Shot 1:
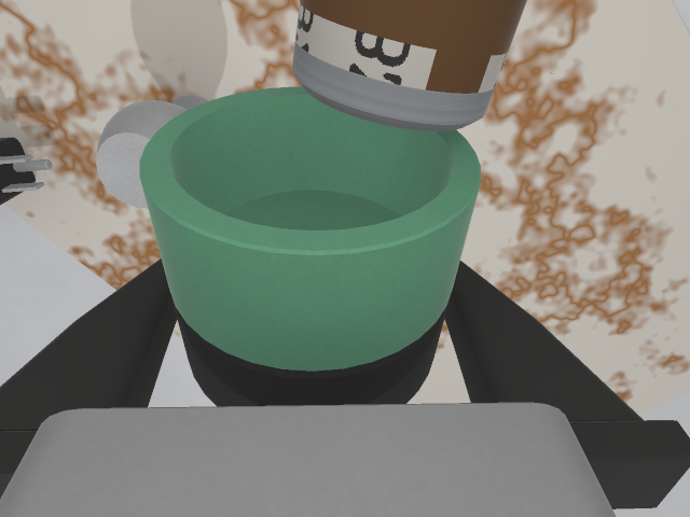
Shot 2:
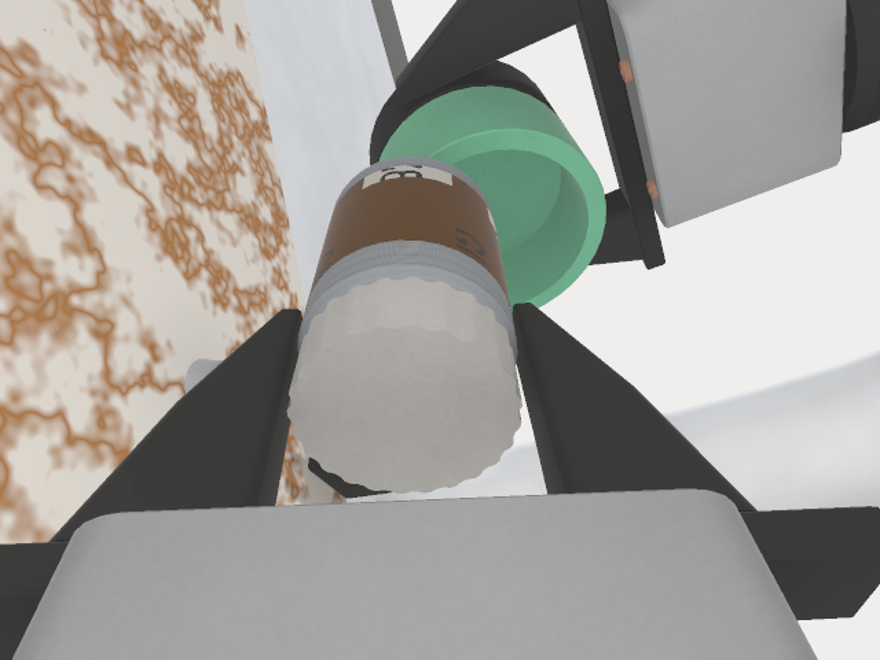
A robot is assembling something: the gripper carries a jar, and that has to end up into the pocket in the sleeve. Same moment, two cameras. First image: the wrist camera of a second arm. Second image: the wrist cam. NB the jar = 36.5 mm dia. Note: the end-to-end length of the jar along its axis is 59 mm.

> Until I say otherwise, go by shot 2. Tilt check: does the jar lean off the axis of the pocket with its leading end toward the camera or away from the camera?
away
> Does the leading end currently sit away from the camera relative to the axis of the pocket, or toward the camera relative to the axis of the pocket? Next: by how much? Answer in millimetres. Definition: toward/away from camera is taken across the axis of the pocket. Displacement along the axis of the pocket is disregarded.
toward, 11 mm
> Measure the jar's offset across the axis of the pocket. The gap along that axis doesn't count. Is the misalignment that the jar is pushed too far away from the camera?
No
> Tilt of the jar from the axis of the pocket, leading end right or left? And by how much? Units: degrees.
right, 6°
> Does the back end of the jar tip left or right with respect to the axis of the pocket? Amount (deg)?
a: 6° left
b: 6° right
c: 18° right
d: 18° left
a
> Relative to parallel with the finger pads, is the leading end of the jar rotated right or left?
right
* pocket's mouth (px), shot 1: [314, 147]
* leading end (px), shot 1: [387, 96]
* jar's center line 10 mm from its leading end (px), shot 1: [400, 40]
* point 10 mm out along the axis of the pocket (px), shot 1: [314, 87]
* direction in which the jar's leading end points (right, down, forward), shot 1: [-0.19, 0.80, 0.57]
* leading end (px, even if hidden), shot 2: [413, 230]
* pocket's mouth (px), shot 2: [495, 238]
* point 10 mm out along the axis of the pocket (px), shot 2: [504, 263]
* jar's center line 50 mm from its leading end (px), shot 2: [407, 377]
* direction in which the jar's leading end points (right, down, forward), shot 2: [-0.02, -0.60, 0.80]
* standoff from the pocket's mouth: 3 mm
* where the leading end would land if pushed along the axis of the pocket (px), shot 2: [411, 224]
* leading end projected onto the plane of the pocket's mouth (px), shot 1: [385, 110]
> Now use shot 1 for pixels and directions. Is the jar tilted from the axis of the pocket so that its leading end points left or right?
left
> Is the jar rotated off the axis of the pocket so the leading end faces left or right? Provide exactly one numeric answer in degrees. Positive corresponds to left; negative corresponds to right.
8
